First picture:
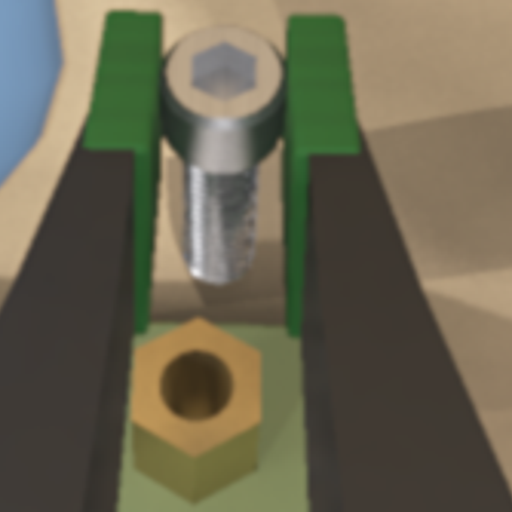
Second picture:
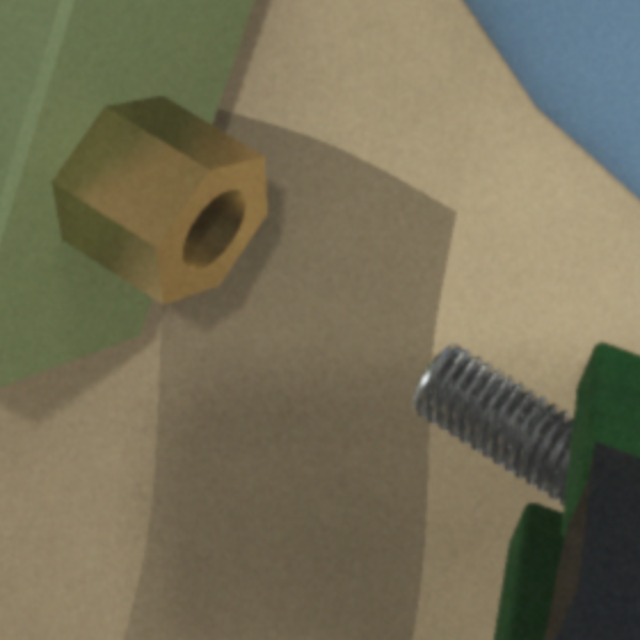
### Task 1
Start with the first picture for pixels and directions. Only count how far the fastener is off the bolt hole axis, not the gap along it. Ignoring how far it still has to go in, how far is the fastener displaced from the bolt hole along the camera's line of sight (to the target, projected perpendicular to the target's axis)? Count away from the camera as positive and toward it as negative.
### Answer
+2 mm
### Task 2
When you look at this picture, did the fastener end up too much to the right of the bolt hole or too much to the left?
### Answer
right
